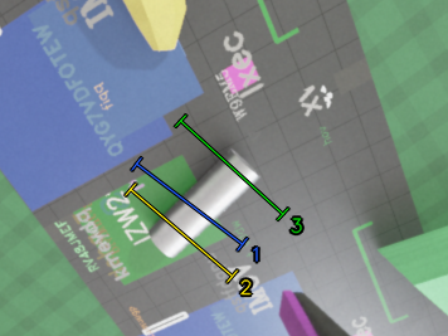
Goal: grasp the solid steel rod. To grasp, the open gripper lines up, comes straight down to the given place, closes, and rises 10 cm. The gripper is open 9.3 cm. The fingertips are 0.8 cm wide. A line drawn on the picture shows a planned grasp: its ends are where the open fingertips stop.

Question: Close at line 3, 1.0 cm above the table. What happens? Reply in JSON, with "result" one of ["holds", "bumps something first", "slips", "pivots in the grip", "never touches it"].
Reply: {"result": "holds"}
